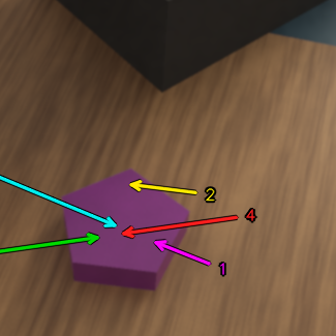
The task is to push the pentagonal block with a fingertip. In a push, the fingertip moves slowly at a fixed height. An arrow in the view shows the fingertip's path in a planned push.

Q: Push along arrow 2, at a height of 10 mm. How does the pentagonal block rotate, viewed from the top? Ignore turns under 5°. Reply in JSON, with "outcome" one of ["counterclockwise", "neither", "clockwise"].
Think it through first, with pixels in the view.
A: The push goes from (195, 192) to (131, 184).
In the view, it goes mostly left.
The center of mass is at (122, 230).
The push's line passes above the center of mass.
Pushing left, above the center of mass, turns it counterclockwise.
Answer: {"outcome": "counterclockwise"}
